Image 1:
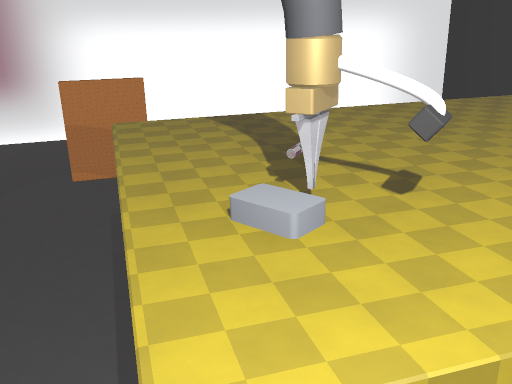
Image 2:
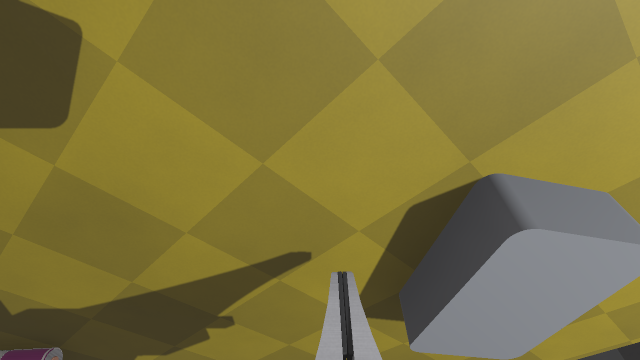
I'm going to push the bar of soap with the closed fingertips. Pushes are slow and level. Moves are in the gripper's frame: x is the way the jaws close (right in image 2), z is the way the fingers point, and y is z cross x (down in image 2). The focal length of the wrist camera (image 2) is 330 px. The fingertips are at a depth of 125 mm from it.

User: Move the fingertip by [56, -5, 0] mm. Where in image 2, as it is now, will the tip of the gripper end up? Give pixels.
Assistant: [492, 266]

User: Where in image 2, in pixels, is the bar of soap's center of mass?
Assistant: [502, 280]

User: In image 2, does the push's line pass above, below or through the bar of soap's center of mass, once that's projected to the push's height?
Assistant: Above it

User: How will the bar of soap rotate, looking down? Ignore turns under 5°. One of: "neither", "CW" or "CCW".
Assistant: CW
